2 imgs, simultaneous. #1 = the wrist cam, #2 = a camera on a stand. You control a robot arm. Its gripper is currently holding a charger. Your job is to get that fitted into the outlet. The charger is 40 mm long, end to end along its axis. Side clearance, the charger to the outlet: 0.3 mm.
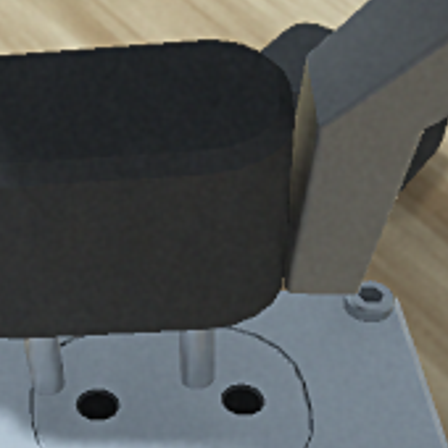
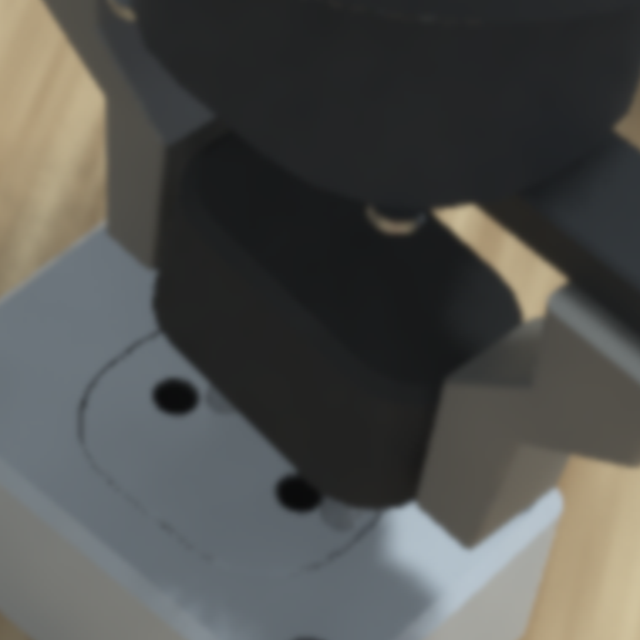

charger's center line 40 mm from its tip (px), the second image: [352, 245]
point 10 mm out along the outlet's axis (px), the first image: [176, 346]
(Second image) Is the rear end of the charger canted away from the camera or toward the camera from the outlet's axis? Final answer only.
toward
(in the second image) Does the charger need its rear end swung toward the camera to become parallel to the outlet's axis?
no
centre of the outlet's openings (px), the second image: [236, 444]
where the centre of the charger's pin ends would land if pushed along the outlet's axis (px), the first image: [121, 402]
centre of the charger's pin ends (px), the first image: [122, 383]
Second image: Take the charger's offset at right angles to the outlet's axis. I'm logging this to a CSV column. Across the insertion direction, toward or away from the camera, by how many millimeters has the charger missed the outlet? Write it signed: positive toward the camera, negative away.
4
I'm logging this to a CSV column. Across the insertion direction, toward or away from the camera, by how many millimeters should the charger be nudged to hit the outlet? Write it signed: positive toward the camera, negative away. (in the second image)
-4
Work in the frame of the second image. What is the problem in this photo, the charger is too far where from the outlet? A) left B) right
B
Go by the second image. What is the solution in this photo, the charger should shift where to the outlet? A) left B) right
A
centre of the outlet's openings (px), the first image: [170, 402]
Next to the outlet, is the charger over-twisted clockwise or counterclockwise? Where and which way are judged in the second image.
clockwise
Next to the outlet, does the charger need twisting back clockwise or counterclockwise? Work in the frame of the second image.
counterclockwise
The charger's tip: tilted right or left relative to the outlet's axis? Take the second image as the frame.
left
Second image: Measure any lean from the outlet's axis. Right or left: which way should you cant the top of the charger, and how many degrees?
Left, 5 degrees
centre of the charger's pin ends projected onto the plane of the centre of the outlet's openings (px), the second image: [277, 477]
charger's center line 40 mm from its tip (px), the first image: [96, 100]
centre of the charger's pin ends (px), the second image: [280, 458]
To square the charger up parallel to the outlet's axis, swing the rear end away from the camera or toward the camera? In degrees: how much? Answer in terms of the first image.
away, 1°
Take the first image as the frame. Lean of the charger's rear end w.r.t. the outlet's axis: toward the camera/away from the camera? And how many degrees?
toward, 1°
